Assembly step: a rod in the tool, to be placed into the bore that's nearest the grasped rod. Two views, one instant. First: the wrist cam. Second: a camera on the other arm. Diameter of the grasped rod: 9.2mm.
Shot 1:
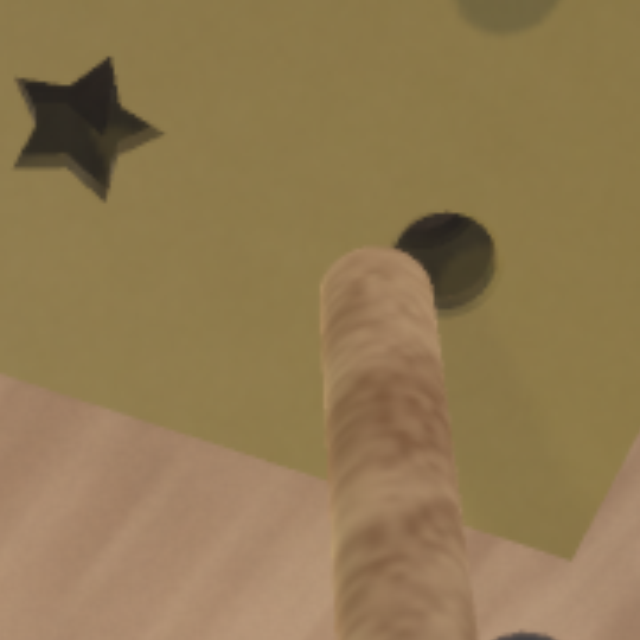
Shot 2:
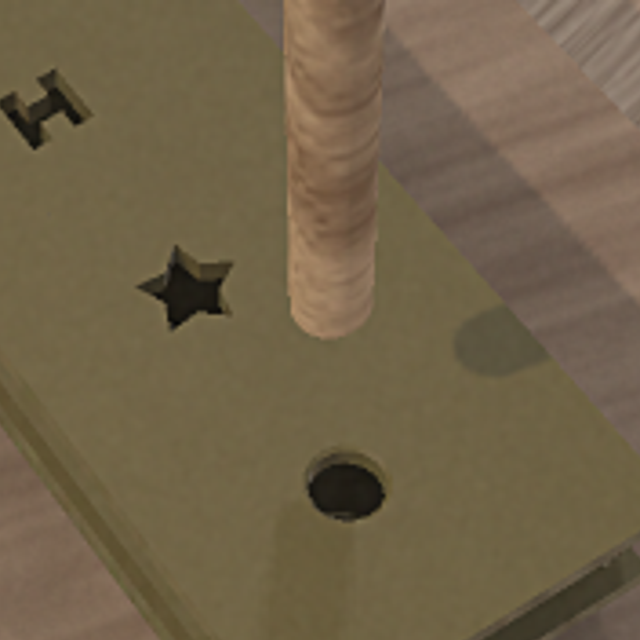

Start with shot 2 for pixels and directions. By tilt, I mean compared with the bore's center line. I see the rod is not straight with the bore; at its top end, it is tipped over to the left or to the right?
It is tipped to the left.

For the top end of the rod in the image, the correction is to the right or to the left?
right

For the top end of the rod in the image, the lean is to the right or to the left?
left

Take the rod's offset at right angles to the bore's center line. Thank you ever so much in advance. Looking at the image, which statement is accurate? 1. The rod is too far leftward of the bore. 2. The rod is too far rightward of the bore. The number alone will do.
1

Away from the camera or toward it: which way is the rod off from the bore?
away
